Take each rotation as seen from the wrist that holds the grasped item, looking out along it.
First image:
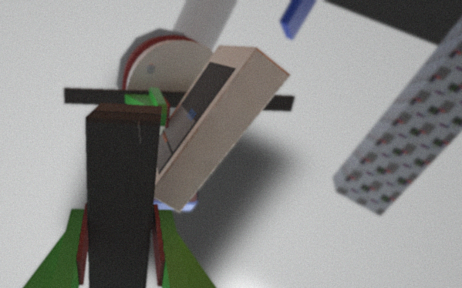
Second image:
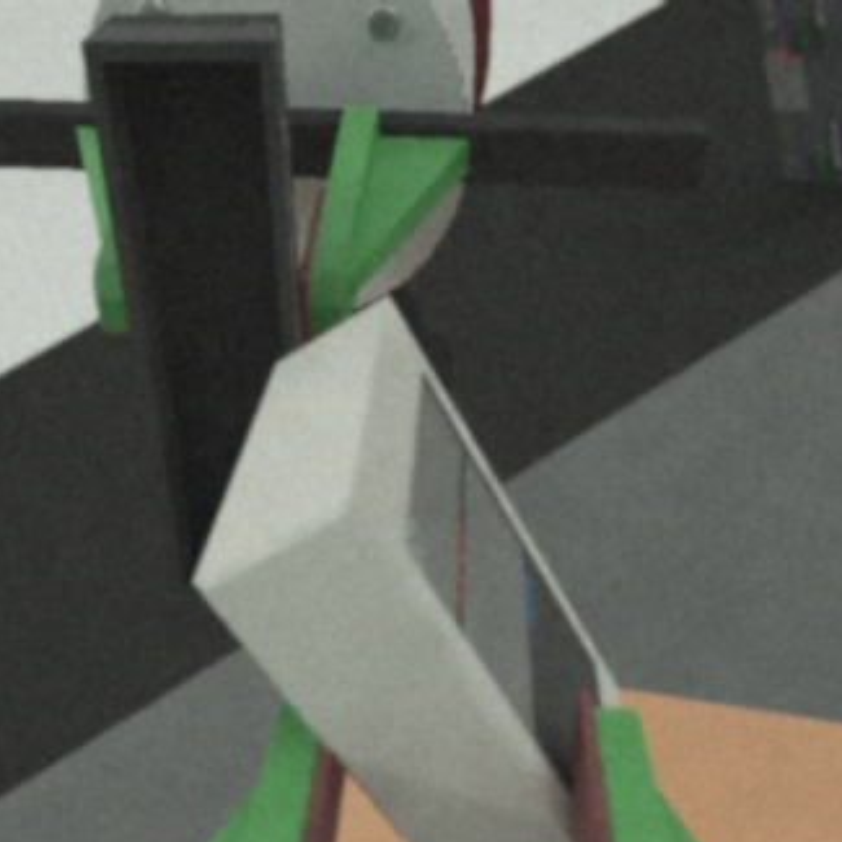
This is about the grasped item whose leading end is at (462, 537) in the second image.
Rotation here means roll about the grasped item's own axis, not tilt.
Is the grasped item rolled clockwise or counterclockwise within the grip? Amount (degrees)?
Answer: 30 degrees counterclockwise

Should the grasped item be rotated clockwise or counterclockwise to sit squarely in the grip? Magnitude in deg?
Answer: 30 degrees clockwise
